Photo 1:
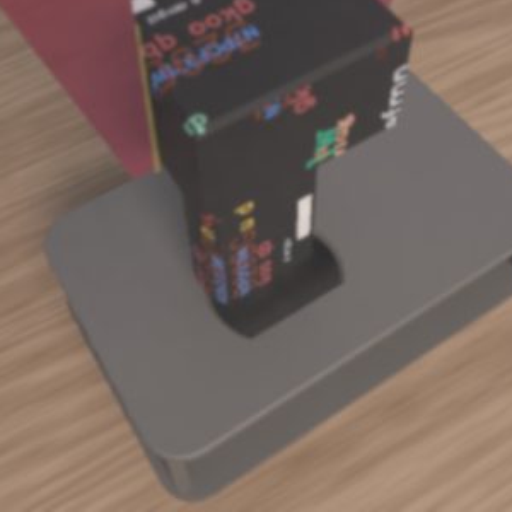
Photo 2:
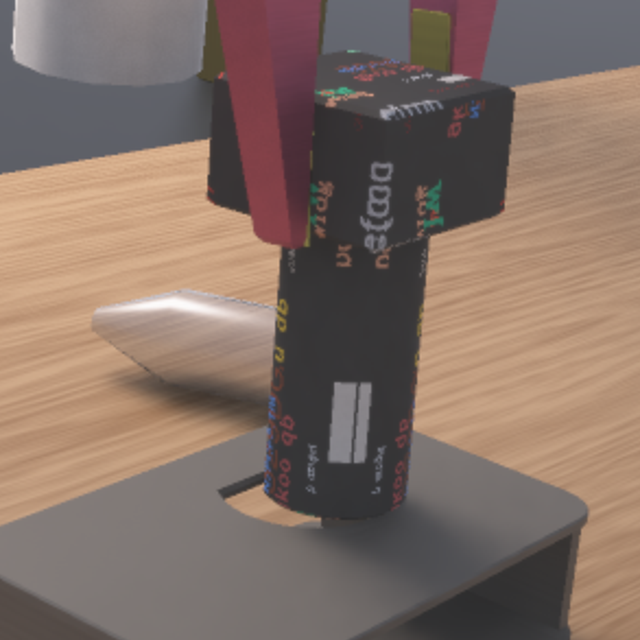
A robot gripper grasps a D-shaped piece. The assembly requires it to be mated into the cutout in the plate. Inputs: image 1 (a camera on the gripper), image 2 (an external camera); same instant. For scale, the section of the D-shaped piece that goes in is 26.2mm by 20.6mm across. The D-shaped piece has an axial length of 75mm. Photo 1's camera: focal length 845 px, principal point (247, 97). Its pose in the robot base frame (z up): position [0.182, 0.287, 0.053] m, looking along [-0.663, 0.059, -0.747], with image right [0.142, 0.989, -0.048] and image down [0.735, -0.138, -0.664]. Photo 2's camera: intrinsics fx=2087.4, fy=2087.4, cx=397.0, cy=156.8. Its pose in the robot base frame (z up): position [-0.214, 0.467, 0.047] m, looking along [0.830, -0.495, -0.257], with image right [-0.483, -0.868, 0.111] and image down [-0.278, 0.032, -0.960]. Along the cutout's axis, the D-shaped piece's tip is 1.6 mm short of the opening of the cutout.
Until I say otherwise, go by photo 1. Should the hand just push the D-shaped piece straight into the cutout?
No. Move the D-shaped piece 4.4 mm to the right and 4.4 mm nearer to the camera. Then push it straight in.
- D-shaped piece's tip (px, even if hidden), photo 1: (251, 255)
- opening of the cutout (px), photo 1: (273, 275)
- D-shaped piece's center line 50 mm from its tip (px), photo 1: (245, 110)
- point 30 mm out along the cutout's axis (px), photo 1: (269, 195)
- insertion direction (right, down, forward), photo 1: [0.05, 0.66, 0.75]
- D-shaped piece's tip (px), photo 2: (333, 490)
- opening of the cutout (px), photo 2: (301, 490)
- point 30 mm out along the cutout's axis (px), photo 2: (318, 334)
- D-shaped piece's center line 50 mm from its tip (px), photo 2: (355, 222)
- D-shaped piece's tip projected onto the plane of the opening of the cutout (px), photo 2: (332, 499)
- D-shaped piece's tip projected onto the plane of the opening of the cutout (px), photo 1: (252, 259)
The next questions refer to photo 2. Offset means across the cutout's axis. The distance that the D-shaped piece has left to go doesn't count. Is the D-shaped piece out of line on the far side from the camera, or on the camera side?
On the camera side, 2.3 mm.
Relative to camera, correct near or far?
Far
